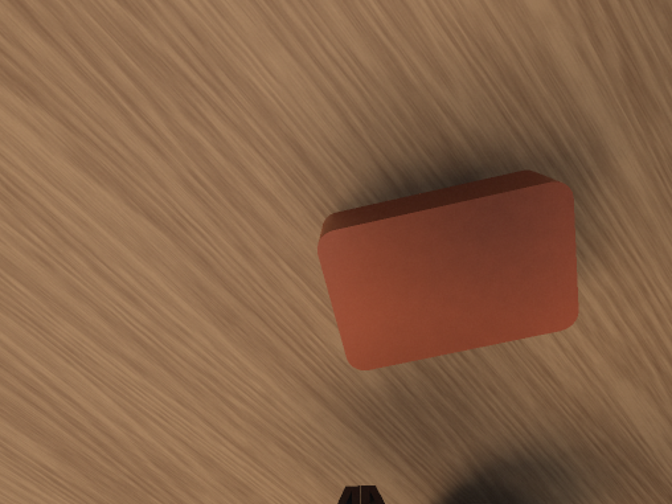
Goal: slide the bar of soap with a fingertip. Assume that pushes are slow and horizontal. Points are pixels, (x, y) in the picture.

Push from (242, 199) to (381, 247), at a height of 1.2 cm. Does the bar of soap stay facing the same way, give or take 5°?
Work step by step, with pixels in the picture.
In the picture, it goes mostly right.
The center of mass is at (445, 270).
The push's line passes through the center of mass.
Pushing right, through the center of mass, slides it with almost no turn.
Answer: Yes
